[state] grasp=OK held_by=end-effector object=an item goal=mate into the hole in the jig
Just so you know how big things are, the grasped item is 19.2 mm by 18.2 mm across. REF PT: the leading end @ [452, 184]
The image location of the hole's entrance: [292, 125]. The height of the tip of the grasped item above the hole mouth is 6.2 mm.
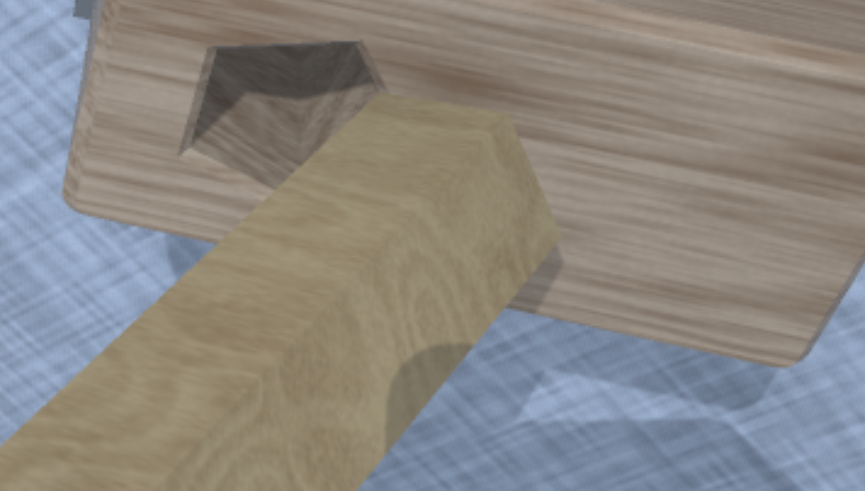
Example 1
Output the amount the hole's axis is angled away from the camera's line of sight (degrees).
39.4°
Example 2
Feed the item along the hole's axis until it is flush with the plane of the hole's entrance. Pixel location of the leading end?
[446, 138]
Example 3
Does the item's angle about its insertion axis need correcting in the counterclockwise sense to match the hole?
No.
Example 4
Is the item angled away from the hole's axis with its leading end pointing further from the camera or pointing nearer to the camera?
further
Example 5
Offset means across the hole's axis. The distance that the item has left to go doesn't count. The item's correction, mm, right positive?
-13.7 mm
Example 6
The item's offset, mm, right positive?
13.7 mm
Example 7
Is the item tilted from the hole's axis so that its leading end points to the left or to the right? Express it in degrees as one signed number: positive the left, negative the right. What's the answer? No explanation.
-29.2
